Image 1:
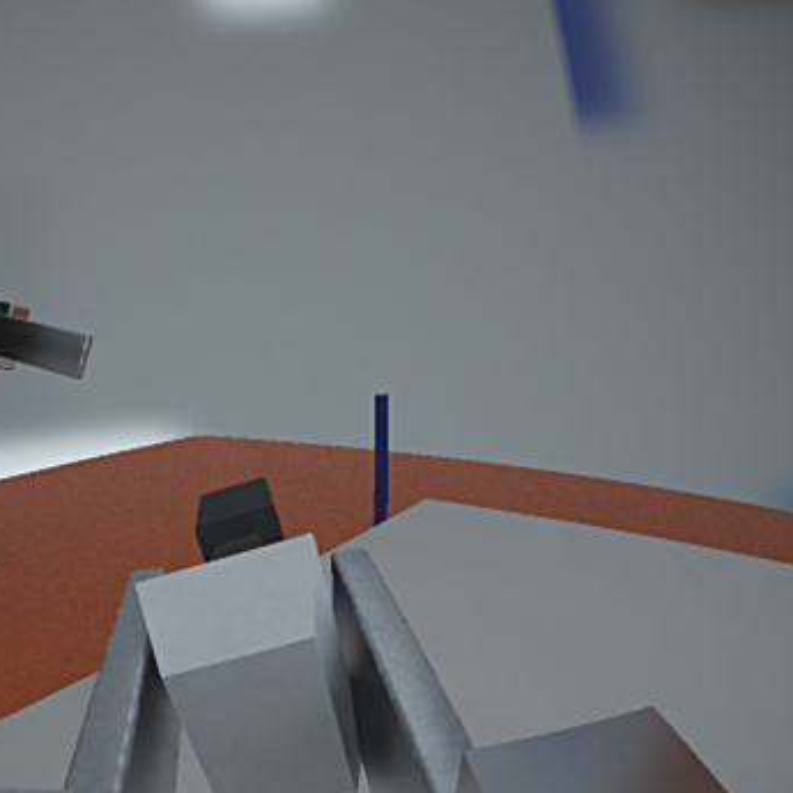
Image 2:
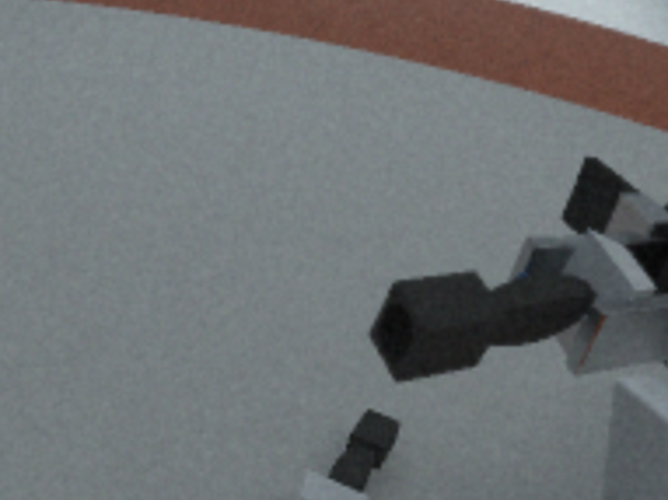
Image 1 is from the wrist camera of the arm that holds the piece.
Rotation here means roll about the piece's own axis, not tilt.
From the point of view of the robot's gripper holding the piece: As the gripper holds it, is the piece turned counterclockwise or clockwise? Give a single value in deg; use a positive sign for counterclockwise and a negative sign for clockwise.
11
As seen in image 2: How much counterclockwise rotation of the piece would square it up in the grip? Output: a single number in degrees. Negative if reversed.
11
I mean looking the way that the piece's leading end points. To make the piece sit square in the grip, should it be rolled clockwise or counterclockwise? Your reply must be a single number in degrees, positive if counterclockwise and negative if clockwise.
-11
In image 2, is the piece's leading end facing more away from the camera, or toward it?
toward
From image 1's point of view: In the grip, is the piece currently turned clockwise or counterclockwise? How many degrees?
11° counterclockwise
